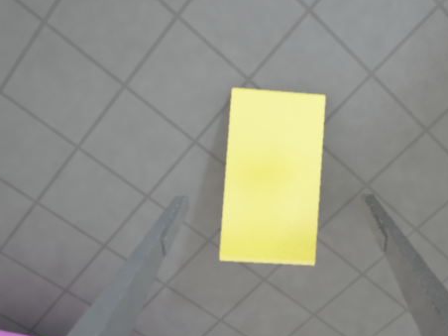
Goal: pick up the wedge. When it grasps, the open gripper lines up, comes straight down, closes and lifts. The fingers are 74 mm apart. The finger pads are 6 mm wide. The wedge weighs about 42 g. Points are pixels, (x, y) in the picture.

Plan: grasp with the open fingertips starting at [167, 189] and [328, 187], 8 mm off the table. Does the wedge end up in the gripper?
Yes
